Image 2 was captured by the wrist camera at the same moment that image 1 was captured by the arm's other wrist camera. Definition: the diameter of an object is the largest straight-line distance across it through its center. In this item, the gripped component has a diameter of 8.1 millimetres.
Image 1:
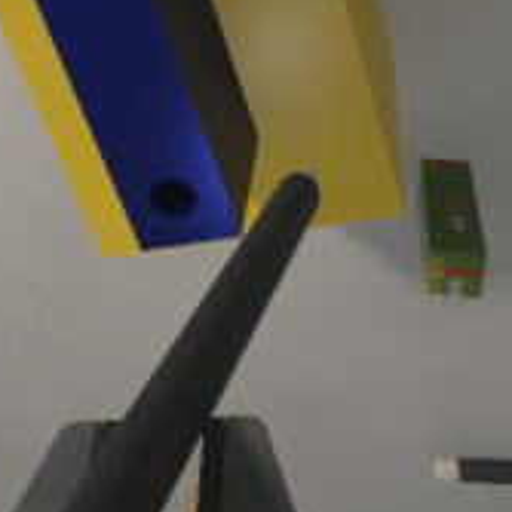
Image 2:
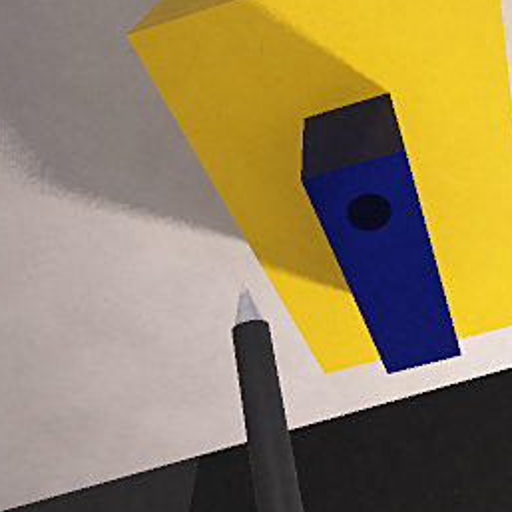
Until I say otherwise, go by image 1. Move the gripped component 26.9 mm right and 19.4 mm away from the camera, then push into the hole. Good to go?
Not yet. That move goes the wrong way. Tilt the gripped component's tail end 14° right and 18° away from the camera, pivoting on its leading end. Move the gripped component 26.9 mm left and 19.4 mm away from the camera. Then push it straight in.
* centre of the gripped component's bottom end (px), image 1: [313, 170]
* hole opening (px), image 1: [173, 198]
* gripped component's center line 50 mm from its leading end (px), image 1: [225, 320]
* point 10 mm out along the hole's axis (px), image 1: [161, 237]
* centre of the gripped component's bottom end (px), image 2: [243, 283]
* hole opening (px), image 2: [369, 212]
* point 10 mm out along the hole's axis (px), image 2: [372, 240]
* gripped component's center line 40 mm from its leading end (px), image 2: [272, 463]
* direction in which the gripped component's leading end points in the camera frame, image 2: [-0.28, -0.83, 0.48]
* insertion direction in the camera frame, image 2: [-0.11, -0.63, 0.77]
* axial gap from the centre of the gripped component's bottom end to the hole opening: 5.0 mm
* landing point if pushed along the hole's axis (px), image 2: [245, 269]
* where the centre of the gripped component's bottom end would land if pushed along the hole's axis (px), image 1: [315, 151]
